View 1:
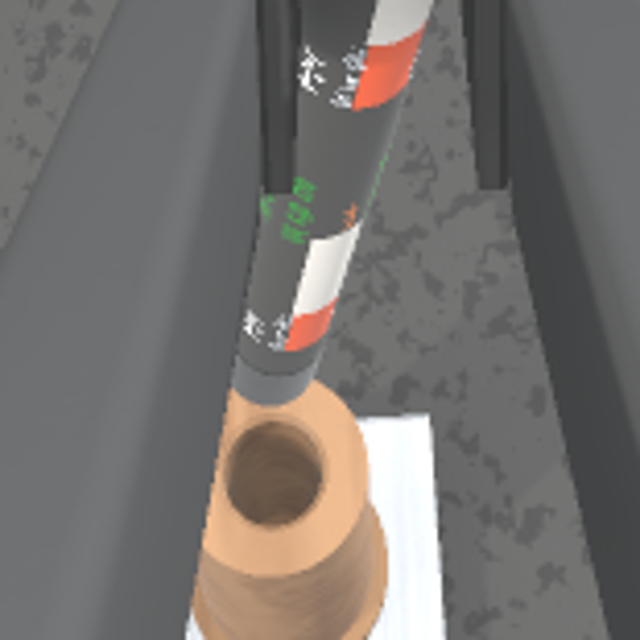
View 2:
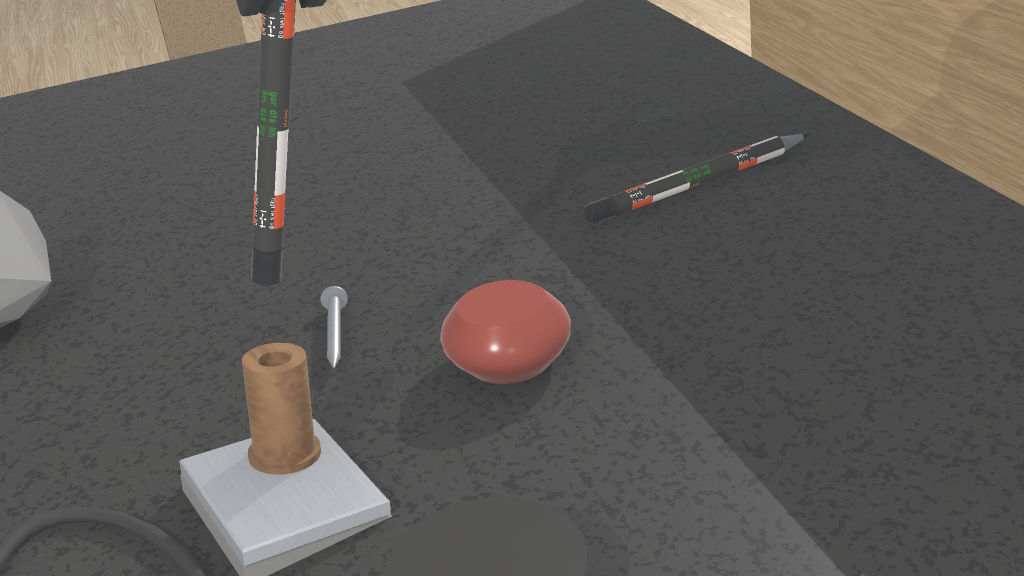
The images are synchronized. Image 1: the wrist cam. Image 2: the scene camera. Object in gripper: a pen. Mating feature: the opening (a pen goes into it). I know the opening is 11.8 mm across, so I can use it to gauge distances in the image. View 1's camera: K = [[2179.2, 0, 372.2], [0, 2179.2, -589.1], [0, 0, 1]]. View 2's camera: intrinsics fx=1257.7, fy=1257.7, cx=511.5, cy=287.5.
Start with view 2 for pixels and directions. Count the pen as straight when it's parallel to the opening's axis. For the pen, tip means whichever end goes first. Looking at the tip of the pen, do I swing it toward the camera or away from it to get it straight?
Toward
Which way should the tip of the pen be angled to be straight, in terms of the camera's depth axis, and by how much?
Toward the camera, 2°
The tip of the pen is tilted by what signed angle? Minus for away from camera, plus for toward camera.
-2°
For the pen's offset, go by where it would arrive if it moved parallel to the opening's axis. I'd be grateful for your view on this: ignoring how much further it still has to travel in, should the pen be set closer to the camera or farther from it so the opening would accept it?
closer
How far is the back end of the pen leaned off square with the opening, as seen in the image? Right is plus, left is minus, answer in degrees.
8°
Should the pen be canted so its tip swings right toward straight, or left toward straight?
Right
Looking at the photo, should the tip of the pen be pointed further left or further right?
It should be pointed further right.
